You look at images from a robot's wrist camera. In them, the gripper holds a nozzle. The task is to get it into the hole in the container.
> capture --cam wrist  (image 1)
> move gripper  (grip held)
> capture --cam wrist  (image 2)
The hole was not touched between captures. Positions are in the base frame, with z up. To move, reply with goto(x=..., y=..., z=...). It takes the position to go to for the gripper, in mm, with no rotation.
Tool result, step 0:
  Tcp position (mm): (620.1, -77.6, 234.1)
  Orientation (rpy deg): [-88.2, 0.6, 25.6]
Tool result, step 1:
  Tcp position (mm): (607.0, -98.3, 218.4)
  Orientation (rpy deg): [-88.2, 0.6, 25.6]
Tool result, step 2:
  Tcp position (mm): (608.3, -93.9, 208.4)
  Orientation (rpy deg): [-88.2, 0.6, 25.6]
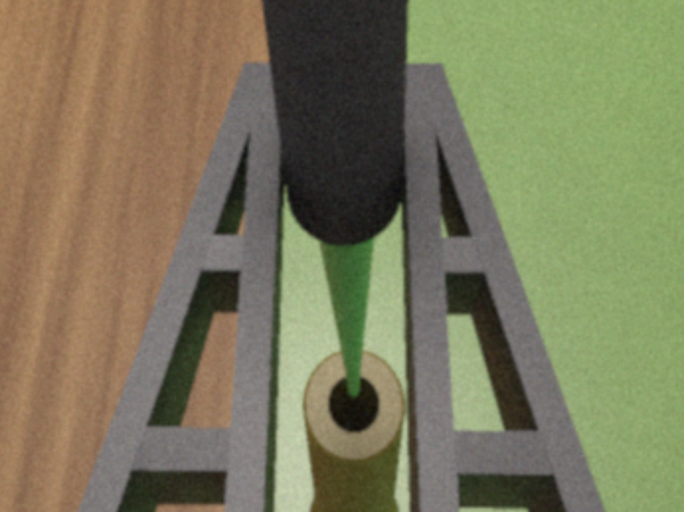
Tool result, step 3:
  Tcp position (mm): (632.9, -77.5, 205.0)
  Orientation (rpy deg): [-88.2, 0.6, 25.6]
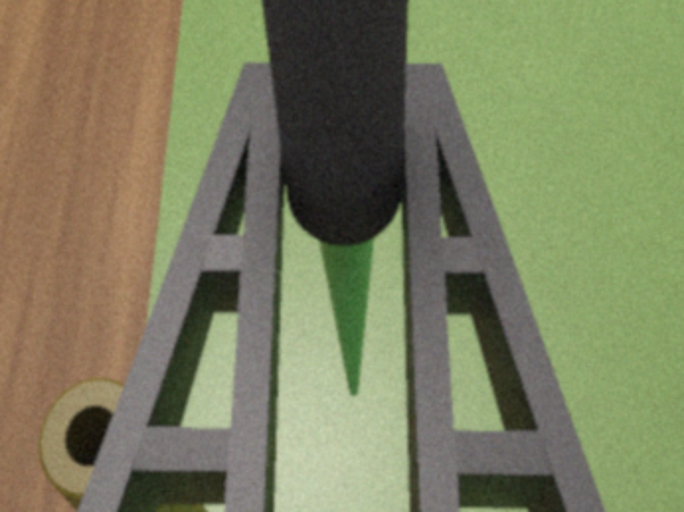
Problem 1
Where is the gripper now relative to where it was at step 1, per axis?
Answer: (25.9, 20.8, -13.4)
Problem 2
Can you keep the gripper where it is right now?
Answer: goto(x=632.9, y=-77.5, z=205.0)
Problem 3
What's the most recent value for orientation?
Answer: [-88.2, 0.6, 25.6]
